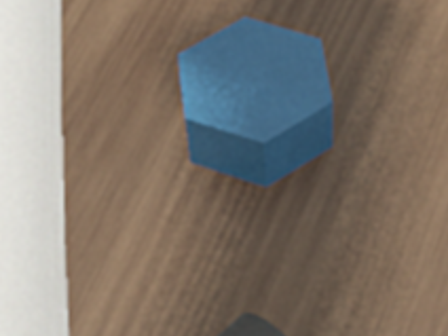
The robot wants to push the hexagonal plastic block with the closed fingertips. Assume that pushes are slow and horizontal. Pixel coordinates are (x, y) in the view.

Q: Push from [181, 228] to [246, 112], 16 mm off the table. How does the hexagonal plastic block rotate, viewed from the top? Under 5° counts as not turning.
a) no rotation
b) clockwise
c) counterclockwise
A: a
